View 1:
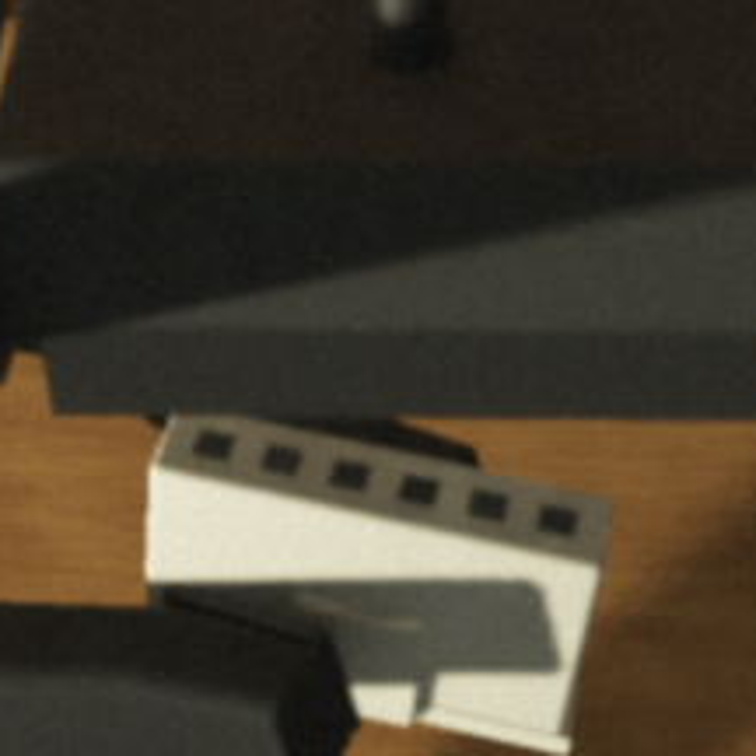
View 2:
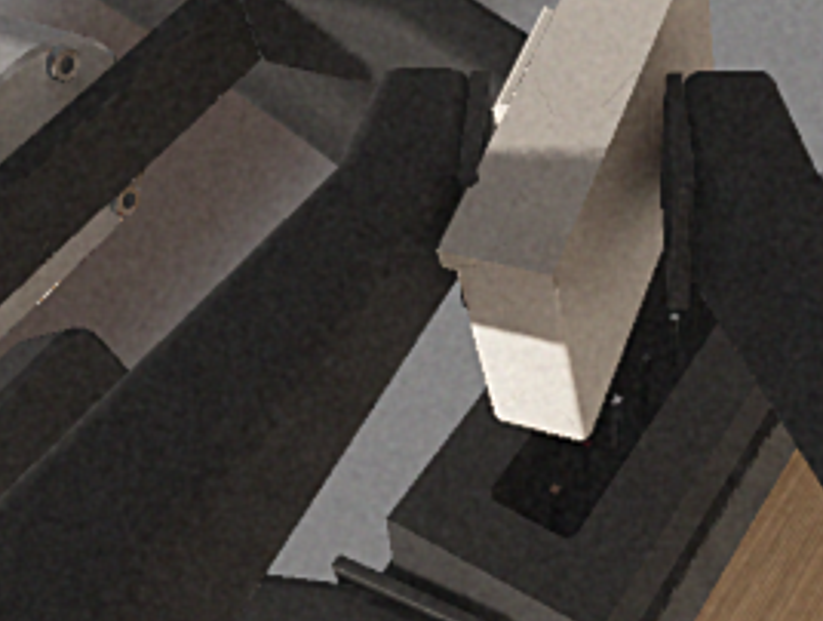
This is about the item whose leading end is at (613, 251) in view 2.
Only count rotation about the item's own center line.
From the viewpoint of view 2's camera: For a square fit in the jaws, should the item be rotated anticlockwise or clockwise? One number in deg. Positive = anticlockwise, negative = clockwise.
19
